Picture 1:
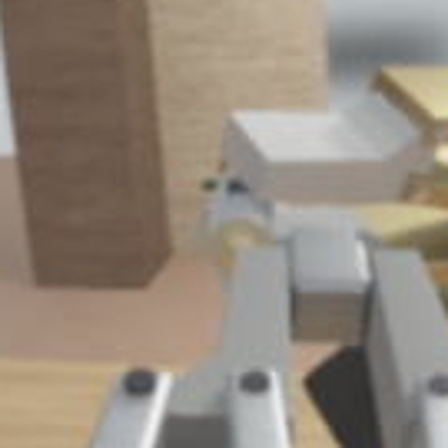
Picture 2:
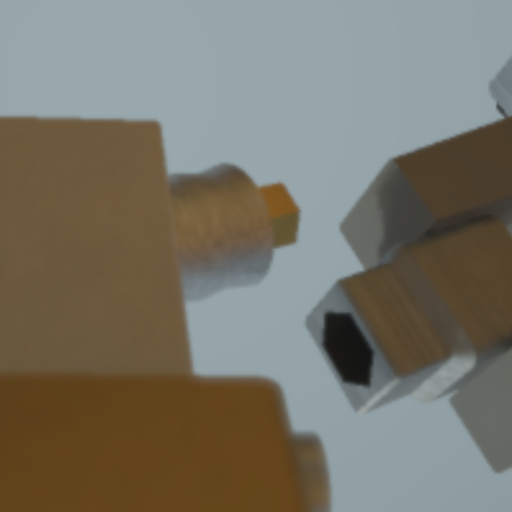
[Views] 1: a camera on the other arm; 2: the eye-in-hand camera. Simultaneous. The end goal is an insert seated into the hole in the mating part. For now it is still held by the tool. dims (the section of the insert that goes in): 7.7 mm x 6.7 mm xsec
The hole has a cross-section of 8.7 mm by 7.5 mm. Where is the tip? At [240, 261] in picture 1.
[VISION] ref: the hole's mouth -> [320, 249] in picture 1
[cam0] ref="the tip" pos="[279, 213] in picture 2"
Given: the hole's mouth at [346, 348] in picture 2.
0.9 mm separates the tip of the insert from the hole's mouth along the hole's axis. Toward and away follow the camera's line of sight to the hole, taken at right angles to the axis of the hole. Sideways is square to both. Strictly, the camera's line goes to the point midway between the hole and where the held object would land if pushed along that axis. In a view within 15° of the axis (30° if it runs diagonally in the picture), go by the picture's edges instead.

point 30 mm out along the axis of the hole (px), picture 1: [312, 184]
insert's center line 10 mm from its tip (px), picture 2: [204, 231]
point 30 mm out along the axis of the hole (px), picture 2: [87, 447]
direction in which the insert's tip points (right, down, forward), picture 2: [0.88, -0.12, 0.47]
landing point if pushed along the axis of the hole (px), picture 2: [286, 211]
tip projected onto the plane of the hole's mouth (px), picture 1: [240, 263]
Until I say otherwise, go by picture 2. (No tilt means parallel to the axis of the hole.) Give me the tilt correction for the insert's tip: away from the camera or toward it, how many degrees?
Toward the camera, 4°
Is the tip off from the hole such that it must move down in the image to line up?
yes
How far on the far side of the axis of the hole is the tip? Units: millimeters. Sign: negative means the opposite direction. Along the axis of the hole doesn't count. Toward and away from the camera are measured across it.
1.7
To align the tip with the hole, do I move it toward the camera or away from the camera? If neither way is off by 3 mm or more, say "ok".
ok
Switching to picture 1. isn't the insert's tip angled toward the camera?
yes
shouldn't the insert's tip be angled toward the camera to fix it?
no
